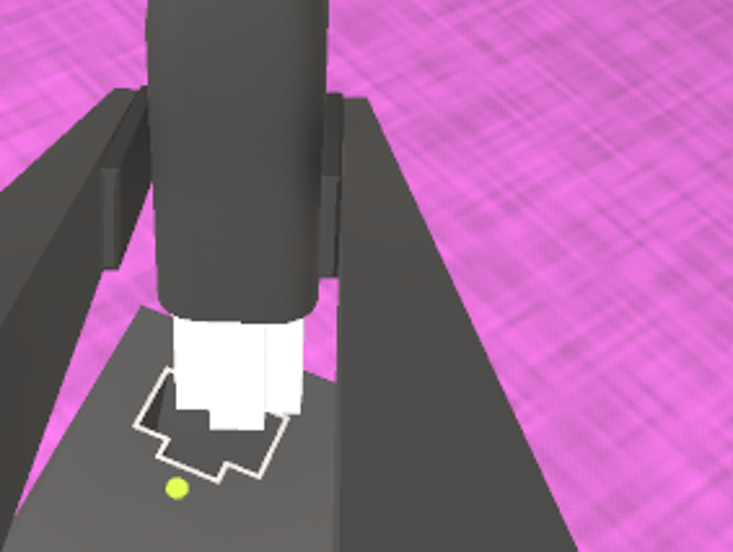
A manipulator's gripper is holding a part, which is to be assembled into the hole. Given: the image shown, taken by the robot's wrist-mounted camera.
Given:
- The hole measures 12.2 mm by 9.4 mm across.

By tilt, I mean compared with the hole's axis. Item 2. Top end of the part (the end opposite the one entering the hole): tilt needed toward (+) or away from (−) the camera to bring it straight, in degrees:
2.0°
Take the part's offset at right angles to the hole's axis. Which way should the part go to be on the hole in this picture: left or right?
left
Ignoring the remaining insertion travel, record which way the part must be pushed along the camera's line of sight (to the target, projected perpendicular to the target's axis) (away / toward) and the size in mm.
Toward, 2 mm
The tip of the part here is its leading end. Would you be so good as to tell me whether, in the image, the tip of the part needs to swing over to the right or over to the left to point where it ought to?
It needs to swing 9.3° over to the left.
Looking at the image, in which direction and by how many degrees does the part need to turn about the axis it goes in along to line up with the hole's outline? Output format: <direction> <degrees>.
clockwise 17.7
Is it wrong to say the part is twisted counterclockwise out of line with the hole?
No
